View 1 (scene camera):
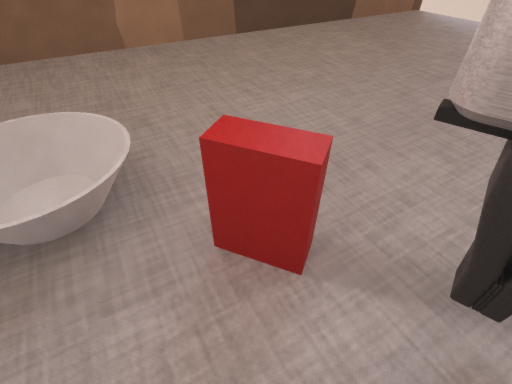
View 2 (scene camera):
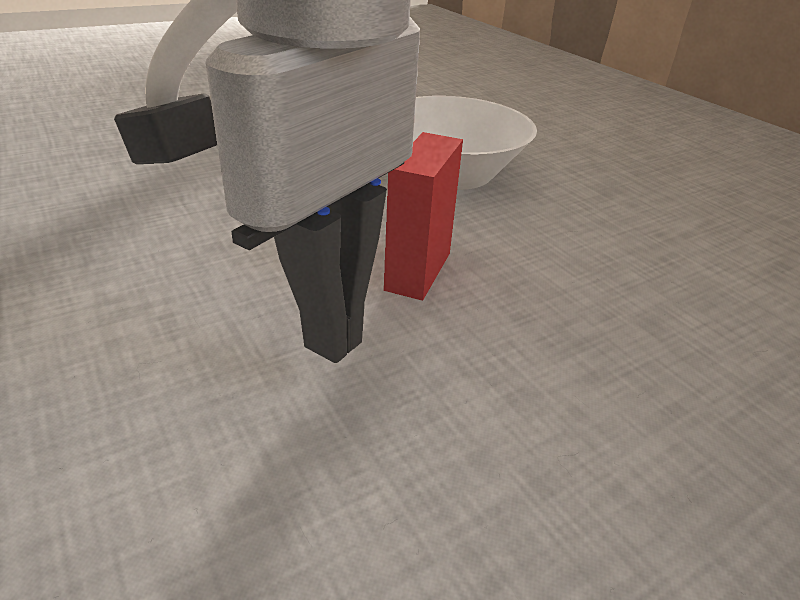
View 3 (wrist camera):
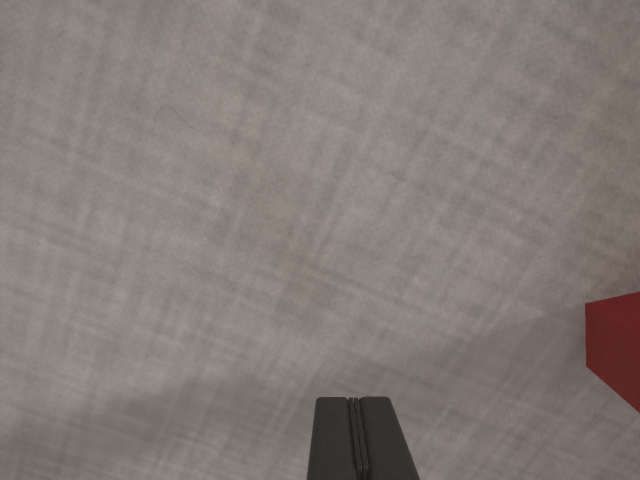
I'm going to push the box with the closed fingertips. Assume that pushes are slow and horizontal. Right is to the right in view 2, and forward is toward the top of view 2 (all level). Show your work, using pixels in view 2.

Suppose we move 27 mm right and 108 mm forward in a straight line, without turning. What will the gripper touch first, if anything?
Path of the gripper's tip: (333, 343) to (389, 236)
Height above the table: 26 mm to 26 mm
After 65 mm, a finger hits the box at (388, 167).
Answer: The box
